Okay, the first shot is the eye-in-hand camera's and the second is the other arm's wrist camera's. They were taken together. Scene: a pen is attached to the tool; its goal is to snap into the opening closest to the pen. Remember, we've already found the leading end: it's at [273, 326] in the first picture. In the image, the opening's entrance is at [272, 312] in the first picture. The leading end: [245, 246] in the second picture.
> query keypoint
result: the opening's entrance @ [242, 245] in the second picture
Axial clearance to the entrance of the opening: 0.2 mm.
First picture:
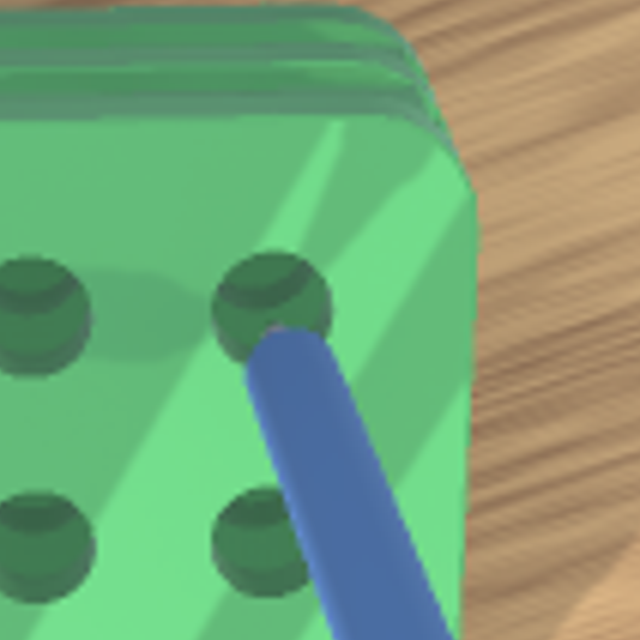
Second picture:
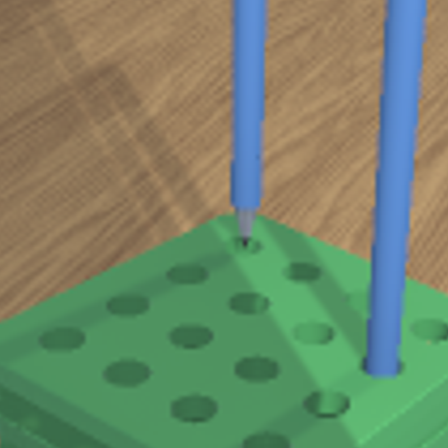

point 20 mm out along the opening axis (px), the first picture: [292, 401]
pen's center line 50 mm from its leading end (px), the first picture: [367, 573]
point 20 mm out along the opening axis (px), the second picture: [240, 168]
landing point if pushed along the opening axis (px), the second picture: [245, 247]
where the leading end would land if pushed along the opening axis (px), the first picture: [272, 325]
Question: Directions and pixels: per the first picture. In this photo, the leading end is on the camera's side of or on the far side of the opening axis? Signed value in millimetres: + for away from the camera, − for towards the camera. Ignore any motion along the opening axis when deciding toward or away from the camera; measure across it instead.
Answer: 1.0
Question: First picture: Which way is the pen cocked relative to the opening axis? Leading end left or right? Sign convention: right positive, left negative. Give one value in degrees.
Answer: -2.8
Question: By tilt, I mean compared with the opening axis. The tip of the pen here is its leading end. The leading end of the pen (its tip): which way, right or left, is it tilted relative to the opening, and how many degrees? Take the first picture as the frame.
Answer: Left, 2.8°
